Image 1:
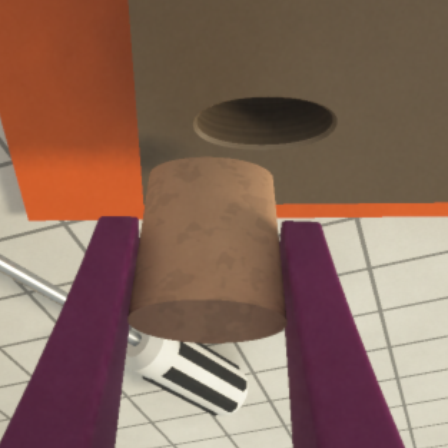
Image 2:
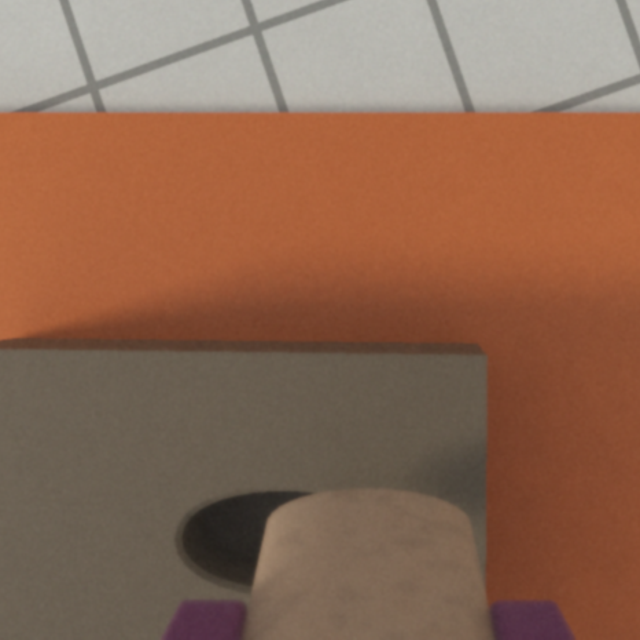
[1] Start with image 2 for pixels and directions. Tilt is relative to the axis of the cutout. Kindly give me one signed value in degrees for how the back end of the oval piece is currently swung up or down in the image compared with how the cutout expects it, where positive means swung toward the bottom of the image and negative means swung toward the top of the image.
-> +12.3°

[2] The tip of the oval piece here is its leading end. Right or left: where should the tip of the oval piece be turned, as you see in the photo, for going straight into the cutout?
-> right

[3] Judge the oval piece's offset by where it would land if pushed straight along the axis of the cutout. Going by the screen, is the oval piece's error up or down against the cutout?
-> The error is up on the screen.

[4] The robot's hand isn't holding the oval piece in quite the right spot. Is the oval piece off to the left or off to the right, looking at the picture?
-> It's off to the right.
